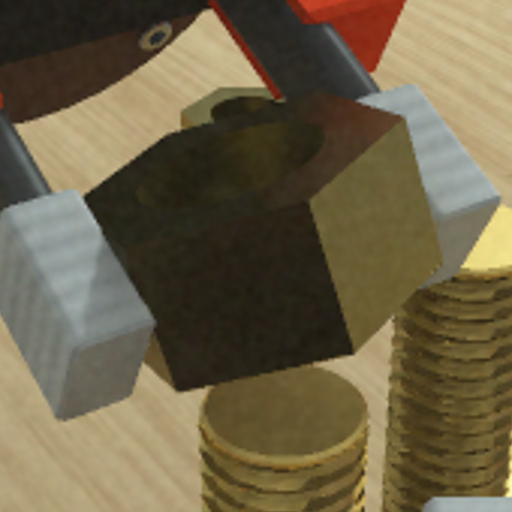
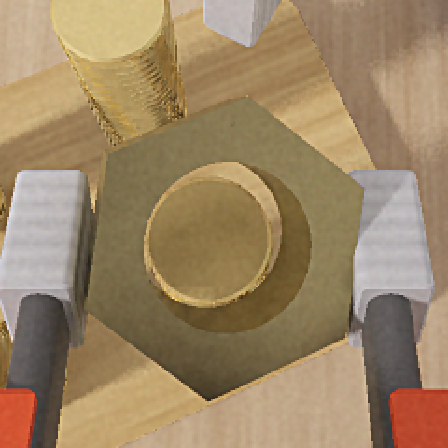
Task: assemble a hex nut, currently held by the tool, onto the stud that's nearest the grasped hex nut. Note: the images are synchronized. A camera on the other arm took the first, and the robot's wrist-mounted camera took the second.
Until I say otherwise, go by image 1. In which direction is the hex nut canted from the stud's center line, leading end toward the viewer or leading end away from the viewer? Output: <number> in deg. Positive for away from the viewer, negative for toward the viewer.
-7
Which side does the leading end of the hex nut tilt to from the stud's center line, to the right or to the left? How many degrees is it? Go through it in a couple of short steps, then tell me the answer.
Leading end at [275, 304]
10 mm back along its center line: [249, 223]
If it were straight, that would be at [276, 224]
The difference has a component of 26.8 px to the left
At about 9.47 px/mm, that's 26.8 / 9.47 = 2.8 mm
Its top leans asin(2.8 / 10) = 16° that way, so its leading end points to the right
So: right, 16°
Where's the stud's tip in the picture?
[283, 407]
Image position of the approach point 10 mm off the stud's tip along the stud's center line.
[284, 335]
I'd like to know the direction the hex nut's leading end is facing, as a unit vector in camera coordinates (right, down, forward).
[0.33, 0.85, 0.41]
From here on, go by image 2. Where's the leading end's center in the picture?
[208, 232]
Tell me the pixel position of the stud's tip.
[208, 239]
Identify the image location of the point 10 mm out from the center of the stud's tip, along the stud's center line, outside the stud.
[206, 228]
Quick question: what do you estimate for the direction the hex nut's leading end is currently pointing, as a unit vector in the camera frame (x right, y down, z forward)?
[-0.17, 0.04, 0.99]
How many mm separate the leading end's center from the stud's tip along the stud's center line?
13.6 mm
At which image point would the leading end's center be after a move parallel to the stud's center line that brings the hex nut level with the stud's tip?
[211, 246]
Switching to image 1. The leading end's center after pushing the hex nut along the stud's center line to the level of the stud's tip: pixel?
[275, 403]
